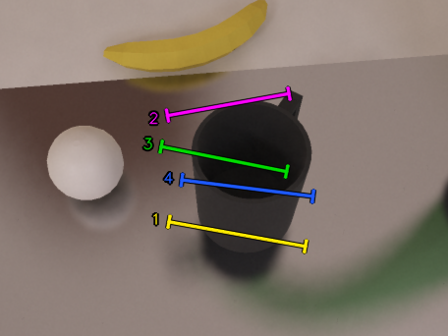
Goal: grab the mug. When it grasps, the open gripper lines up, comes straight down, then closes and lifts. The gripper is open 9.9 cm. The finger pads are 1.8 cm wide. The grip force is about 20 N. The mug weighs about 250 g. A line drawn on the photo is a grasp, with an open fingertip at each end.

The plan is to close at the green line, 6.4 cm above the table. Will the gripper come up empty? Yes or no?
Yes
